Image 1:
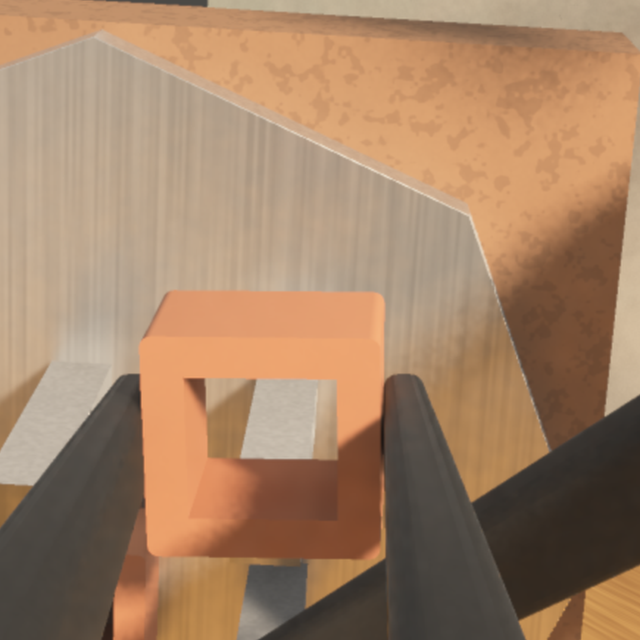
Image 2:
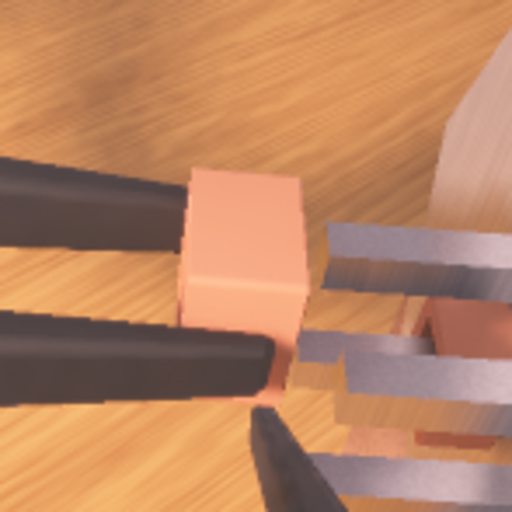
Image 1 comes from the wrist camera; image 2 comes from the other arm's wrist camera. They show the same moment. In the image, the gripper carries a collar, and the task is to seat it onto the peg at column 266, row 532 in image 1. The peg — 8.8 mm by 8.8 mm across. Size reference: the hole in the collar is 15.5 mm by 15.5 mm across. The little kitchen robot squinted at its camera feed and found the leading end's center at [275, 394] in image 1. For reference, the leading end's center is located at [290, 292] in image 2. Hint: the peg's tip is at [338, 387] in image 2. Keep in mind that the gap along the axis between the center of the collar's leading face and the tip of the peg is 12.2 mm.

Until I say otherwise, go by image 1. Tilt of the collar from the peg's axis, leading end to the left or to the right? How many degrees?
right, 1°

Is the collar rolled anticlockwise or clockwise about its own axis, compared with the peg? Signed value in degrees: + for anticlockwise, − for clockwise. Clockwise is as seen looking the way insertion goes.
3

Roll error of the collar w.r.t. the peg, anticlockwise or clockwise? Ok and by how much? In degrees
anticlockwise, 3°

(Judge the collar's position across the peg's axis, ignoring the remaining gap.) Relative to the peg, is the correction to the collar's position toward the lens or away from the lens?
Away from the lens
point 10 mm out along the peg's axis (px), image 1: [260, 570]
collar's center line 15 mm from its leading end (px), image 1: [262, 447]
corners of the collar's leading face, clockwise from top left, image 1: [162, 289], [384, 291], [383, 496], [170, 493]
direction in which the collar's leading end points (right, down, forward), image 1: [0.03, -0.27, 0.96]
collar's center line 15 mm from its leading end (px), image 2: [187, 283]
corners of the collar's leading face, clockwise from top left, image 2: [300, 173], [311, 289], [279, 410], [273, 294]
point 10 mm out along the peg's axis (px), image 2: [278, 383]
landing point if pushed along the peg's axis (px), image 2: [373, 298]
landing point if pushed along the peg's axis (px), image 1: [281, 357]
